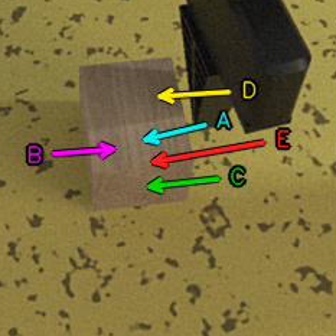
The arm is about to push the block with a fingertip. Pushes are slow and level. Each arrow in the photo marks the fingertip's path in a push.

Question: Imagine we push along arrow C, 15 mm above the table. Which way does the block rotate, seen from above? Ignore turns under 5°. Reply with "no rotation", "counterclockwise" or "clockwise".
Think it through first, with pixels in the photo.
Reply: The push goes from (217, 179) to (149, 186).
In the photo, it goes mostly left.
The center of mass is at (132, 133). Projected to the push's height, it's at (132, 141).
The push's line passes below the center of mass.
Pushing left, below the center of mass, turns it clockwise.
Answer: clockwise
